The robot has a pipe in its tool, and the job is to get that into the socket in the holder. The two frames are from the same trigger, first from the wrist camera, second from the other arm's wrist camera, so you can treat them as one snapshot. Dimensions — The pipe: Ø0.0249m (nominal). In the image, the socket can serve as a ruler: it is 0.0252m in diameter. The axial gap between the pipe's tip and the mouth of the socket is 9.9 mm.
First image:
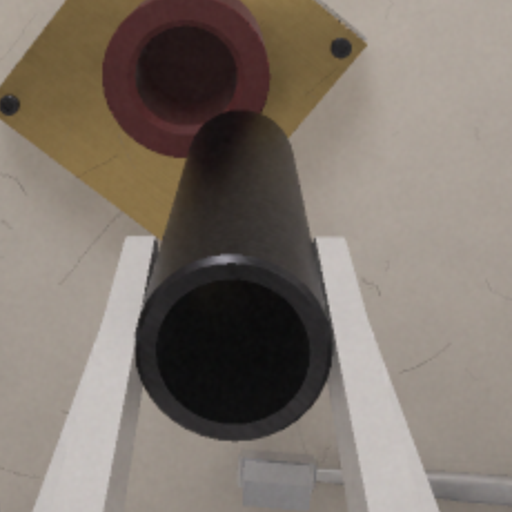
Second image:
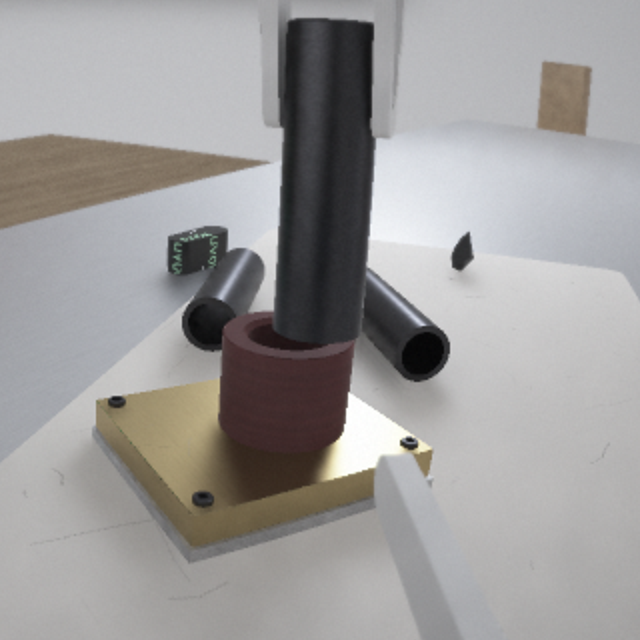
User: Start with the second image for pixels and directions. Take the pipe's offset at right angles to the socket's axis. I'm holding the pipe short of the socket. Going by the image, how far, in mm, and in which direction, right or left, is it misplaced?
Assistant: 8.0 mm, right
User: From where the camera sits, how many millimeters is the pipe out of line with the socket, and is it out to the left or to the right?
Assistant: 8.0 mm, to the right
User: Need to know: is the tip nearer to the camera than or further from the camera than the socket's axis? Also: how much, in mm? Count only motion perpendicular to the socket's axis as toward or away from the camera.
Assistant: nearer, 20.8 mm
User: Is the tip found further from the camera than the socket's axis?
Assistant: no
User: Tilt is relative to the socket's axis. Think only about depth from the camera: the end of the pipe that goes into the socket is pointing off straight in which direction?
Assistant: Toward the camera
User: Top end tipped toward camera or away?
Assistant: away
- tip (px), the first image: (240, 161)
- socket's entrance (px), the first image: (185, 78)
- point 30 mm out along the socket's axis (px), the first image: (176, 109)
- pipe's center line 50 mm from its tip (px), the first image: (237, 245)
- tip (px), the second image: (316, 328)
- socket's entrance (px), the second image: (289, 332)
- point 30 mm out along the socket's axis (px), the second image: (296, 238)
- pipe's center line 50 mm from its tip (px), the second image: (328, 149)
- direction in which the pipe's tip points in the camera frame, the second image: [-0.02, 0.97, 0.24]
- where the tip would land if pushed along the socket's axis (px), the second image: (313, 361)
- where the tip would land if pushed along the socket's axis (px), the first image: (240, 148)
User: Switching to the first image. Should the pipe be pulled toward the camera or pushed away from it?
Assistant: pulled
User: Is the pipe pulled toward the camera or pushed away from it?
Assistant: pushed
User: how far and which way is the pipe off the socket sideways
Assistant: 15.2 mm right
